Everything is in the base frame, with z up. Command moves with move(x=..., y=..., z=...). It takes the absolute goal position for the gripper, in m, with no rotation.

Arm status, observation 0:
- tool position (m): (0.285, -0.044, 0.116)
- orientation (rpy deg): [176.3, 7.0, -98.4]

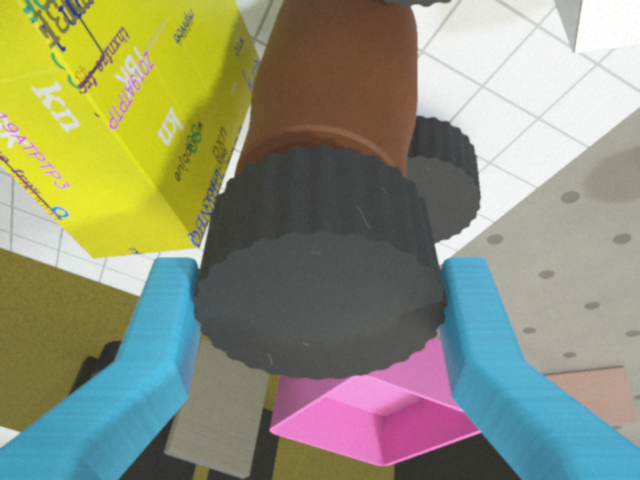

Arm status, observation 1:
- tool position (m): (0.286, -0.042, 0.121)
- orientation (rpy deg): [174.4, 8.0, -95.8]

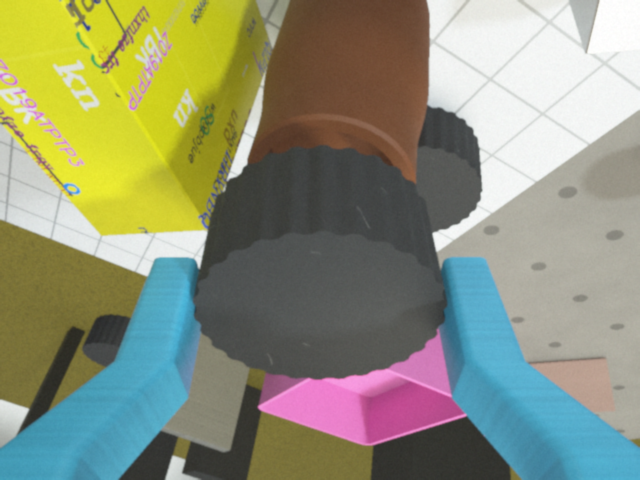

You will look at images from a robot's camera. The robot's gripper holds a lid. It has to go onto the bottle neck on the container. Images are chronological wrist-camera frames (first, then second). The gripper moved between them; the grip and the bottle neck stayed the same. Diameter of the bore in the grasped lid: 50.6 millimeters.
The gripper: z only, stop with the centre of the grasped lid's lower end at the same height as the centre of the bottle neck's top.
move(x=0.286, y=-0.042, z=0.101)
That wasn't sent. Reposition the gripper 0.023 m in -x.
move(x=0.263, y=-0.042, z=0.121)
